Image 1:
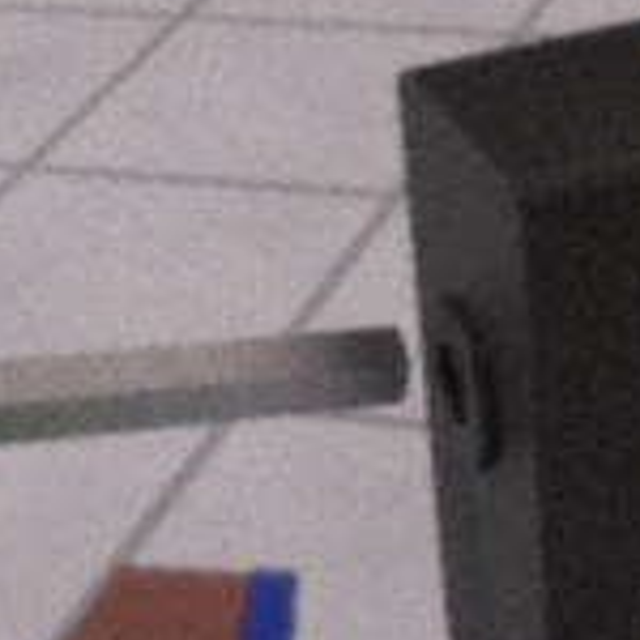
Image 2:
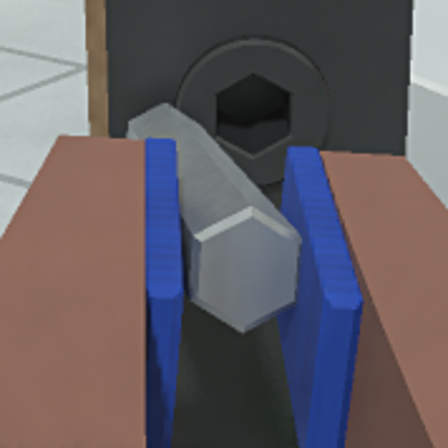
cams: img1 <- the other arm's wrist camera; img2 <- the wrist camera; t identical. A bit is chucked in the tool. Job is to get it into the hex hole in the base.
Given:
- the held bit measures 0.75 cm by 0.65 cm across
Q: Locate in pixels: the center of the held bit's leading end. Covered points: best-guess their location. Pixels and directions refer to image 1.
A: [395, 364]
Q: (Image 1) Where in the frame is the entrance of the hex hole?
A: [450, 386]
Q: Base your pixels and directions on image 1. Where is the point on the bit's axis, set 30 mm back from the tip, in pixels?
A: [48, 397]
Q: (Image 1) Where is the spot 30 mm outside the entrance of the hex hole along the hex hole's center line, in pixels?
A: [89, 474]
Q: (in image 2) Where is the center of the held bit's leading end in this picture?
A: [162, 142]
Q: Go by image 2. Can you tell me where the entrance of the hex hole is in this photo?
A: [253, 116]
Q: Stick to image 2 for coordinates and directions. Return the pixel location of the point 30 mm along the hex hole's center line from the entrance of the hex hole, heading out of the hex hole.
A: [278, 244]
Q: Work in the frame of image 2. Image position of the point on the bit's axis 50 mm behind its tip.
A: [239, 258]
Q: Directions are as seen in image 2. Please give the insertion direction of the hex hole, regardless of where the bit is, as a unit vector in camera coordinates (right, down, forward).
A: [-0.02, -0.39, 0.92]
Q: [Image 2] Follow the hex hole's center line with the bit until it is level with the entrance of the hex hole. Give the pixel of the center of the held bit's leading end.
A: [162, 135]
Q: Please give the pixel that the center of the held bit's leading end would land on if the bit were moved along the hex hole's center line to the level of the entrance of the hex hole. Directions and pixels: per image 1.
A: [418, 358]
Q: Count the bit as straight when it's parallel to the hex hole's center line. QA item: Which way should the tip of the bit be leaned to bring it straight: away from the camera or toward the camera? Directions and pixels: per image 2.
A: The tip should be leaned 10.9° toward the camera.
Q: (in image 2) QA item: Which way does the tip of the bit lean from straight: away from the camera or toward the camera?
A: The tip leans 10.9° away from the camera.
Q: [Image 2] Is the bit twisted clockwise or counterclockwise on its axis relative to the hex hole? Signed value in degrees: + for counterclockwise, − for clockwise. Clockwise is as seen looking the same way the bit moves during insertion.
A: -4.7
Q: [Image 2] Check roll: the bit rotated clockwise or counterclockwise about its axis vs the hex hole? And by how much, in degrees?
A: Clockwise, 4.7 deg
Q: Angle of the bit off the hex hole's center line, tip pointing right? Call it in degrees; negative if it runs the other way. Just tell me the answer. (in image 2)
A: -6.1
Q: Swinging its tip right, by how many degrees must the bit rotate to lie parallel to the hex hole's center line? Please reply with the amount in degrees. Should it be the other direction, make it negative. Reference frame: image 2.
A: 6.1
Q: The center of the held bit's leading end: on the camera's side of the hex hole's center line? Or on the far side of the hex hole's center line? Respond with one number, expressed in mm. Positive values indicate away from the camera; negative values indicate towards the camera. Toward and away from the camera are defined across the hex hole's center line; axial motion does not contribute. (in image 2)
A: 0.9
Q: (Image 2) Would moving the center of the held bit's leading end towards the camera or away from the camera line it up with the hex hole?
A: Towards
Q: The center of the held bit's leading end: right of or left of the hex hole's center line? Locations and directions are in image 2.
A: Left
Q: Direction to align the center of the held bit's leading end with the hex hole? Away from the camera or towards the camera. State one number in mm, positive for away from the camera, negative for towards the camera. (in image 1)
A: -8.2
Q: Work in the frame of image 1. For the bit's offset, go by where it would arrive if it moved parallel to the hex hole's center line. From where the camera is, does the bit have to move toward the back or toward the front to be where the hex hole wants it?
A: front
